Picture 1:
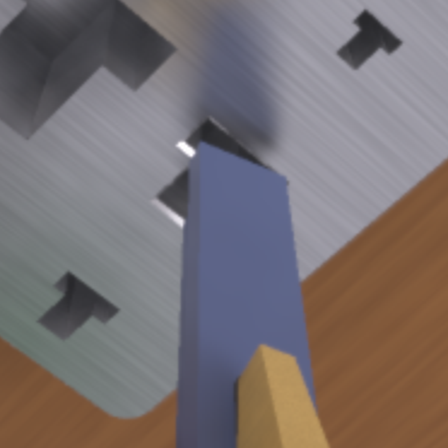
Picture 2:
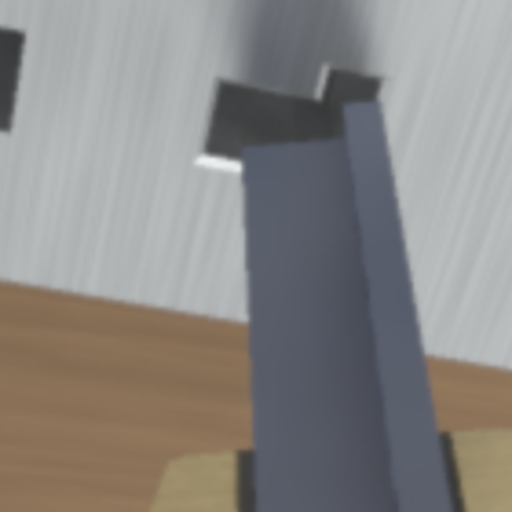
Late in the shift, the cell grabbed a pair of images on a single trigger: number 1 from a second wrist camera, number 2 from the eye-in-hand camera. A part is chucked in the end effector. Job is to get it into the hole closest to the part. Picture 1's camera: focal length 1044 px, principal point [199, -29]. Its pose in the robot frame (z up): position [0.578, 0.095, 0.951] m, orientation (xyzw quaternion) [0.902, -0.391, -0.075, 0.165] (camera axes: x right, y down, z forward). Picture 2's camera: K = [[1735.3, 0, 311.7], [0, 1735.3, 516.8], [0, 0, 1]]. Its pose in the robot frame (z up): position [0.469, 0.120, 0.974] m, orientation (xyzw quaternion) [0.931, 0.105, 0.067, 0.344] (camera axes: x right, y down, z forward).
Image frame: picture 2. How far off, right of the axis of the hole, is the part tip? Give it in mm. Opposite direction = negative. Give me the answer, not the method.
2.7
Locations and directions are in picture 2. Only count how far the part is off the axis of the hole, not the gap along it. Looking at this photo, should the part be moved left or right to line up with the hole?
It should be moved left.
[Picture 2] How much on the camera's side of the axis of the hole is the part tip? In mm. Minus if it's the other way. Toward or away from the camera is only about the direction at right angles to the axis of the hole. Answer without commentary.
-1.1
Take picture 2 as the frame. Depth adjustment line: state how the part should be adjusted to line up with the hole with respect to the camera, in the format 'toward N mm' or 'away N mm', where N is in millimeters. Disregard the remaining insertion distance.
toward 1.1 mm
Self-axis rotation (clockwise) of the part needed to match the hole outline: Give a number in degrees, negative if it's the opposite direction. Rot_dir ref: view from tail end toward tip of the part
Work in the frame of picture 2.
18
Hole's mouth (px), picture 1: [210, 184]
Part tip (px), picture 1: [222, 195]
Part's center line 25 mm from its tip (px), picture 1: [225, 285]
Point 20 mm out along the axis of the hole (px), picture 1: [211, 250]
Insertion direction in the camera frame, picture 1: [0.01, -0.36, 0.93]
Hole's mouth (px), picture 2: [287, 137]
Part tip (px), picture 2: [313, 170]
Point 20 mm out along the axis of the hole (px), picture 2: [295, 223]
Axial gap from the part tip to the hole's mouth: 6.8 mm
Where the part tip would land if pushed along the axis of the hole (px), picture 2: [310, 142]
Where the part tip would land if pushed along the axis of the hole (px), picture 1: [222, 175]
